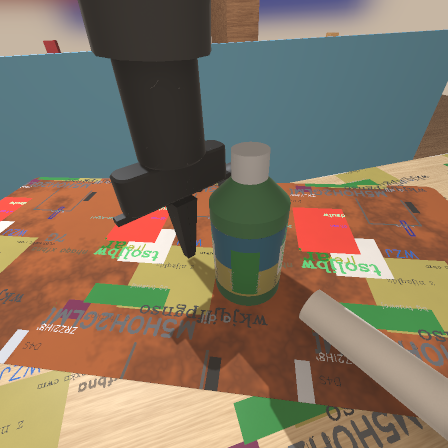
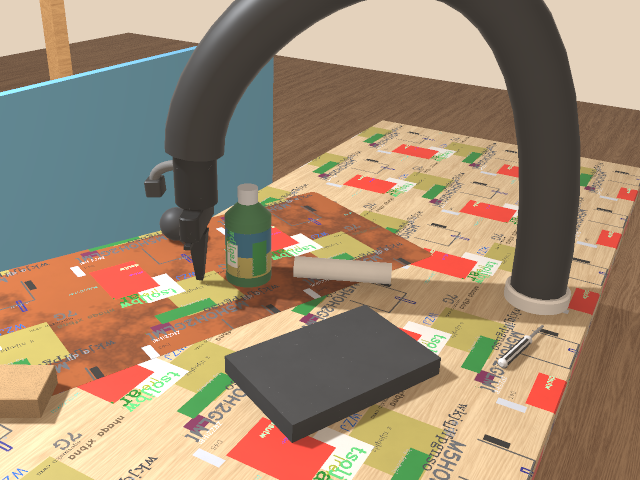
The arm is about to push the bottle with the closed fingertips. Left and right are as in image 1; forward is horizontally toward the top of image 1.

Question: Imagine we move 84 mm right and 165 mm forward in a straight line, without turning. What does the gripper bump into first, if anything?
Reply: The ball
